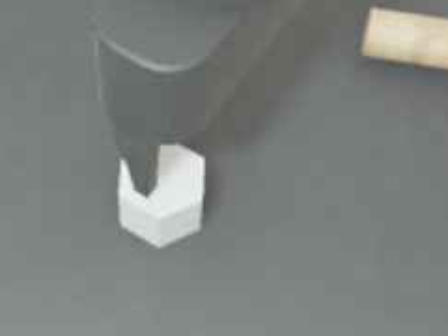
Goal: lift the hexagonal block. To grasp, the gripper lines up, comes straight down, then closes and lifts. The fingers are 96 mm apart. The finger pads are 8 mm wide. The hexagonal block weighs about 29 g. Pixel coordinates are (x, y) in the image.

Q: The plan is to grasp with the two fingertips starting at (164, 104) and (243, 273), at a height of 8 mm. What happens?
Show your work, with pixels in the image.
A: Way in: clear.
The fingers overlap it by 20 mm from their tips.
They only catch its edge, so the first finger pushes it aside.
Answer: A finger catches its edge, and pushes it aside.
